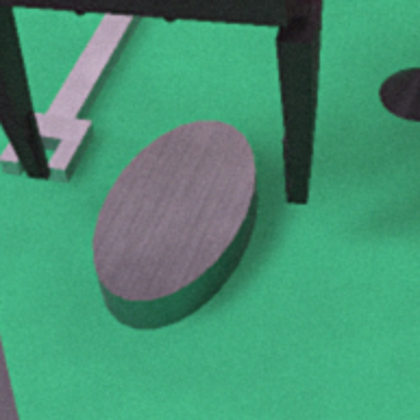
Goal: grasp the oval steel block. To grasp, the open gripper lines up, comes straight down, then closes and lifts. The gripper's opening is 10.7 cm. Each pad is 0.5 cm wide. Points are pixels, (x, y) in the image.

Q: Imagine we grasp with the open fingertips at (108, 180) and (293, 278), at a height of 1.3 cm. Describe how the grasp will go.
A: It's held firmly, and lifts cleanly.
